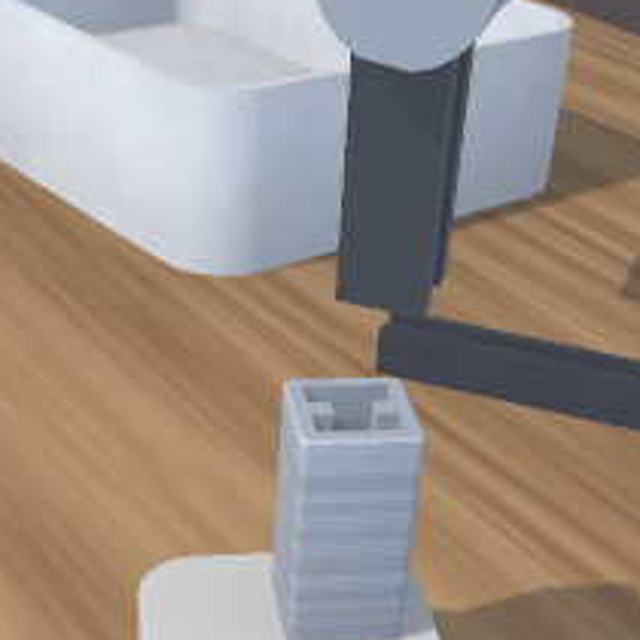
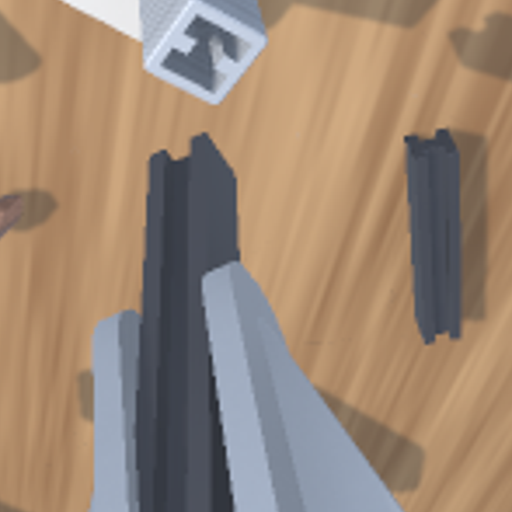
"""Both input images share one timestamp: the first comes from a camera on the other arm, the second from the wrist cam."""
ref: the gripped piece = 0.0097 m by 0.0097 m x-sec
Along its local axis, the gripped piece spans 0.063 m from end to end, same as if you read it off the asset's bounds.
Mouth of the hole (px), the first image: (353, 407)
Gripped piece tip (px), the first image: (391, 288)
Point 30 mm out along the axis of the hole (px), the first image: (376, 164)
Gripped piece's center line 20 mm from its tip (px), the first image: (408, 109)
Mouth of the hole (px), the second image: (205, 55)
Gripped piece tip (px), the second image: (192, 164)
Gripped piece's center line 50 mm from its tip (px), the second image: (192, 450)
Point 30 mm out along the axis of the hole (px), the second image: (226, 166)
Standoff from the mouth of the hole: 0.019 m
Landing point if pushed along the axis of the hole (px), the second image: (183, 94)
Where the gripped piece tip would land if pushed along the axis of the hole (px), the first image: (375, 442)
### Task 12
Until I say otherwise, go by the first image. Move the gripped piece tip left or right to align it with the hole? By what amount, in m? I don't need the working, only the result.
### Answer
Left, 0.003 m
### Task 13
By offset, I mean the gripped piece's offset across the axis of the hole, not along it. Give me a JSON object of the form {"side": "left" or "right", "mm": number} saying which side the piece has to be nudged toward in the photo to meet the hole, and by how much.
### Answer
{"side": "left", "mm": 3}
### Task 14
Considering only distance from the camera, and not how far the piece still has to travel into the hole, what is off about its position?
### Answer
It is too close to the camera
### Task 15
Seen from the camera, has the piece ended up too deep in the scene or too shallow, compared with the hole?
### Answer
Too shallow
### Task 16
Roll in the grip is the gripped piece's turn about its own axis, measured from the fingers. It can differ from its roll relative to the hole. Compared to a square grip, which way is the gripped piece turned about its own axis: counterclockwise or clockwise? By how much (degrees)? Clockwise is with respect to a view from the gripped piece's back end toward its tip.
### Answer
0.0°
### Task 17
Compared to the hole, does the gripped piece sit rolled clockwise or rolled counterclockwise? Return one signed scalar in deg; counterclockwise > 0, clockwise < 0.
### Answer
-27.3
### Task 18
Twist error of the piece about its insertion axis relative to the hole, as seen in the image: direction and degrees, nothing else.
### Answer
clockwise 27.3°
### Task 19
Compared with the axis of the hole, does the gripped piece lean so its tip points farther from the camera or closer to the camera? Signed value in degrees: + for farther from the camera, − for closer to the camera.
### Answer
5.9
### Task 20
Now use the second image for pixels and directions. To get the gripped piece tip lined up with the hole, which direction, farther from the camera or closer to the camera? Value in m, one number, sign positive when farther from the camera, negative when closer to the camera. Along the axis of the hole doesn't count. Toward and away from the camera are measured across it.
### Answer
-0.007
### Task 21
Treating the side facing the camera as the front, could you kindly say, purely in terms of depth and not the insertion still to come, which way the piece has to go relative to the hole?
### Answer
Toward the front
